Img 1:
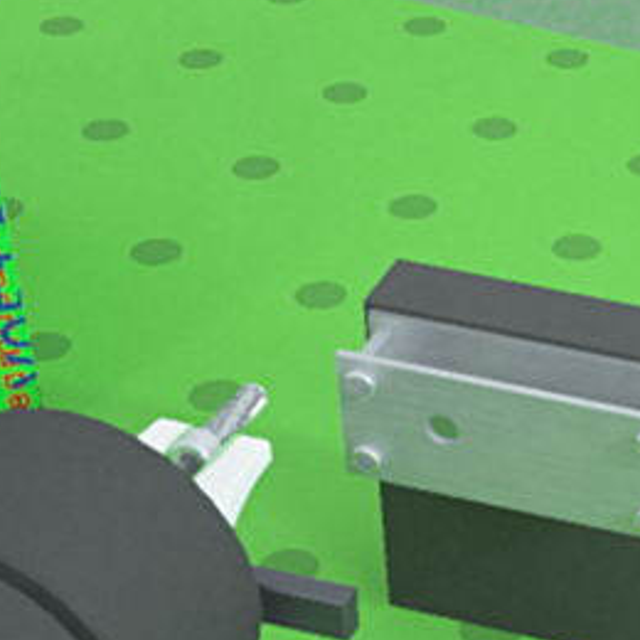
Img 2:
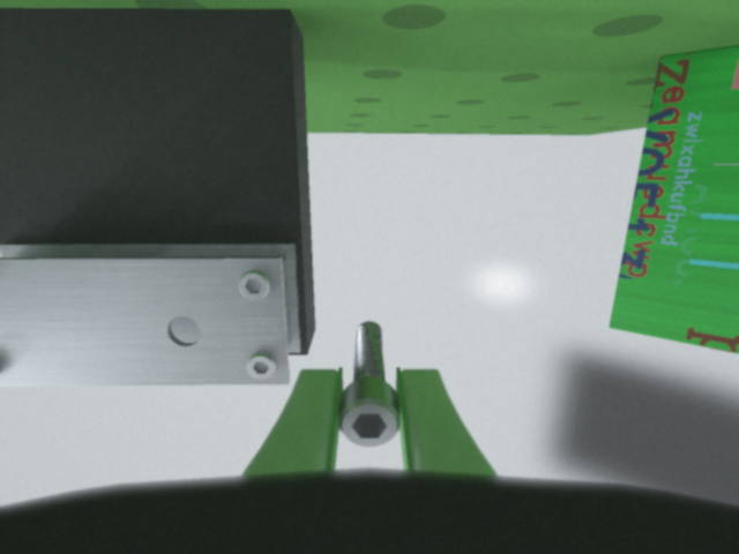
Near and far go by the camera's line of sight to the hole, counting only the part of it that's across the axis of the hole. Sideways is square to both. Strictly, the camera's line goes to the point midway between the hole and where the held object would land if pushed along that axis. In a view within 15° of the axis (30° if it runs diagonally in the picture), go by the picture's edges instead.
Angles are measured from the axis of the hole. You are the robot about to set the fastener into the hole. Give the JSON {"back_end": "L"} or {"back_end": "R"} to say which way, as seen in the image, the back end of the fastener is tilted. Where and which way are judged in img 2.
{"back_end": "R"}
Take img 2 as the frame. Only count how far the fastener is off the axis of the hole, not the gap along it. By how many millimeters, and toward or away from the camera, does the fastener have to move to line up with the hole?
21 mm away from the camera.
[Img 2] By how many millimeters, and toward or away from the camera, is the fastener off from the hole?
21 mm toward the camera.
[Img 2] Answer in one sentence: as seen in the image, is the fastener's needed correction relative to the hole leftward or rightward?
Its needed correction is leftward.
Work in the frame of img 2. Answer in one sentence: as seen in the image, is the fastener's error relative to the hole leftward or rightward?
Its error is rightward.
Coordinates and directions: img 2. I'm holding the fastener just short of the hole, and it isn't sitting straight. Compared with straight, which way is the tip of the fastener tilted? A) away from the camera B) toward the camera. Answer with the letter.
B
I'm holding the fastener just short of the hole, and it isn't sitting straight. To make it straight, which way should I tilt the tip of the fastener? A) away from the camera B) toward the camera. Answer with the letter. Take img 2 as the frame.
A
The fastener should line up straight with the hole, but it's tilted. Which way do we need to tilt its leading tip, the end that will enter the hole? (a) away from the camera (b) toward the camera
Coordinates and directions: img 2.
a
